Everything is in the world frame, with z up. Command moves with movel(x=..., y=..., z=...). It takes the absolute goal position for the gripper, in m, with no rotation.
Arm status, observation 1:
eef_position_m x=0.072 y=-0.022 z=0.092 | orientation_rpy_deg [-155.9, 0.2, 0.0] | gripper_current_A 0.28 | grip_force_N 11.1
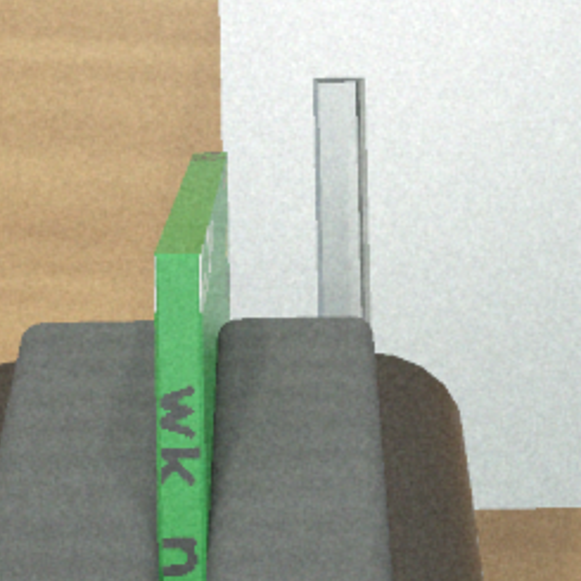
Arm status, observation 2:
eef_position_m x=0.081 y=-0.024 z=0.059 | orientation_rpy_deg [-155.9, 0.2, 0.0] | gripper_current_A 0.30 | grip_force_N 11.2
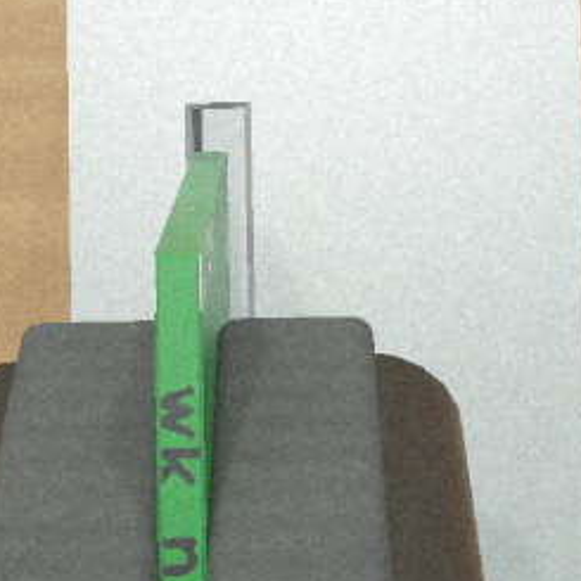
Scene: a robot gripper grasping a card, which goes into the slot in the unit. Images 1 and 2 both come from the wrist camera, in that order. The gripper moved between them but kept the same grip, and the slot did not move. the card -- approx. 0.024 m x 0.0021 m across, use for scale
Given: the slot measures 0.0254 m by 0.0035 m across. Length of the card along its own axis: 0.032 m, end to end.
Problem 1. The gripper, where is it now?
x=0.081 y=-0.024 z=0.059
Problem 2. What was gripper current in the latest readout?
0.30 A
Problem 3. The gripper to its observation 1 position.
movel(x=0.072, y=-0.022, z=0.092)
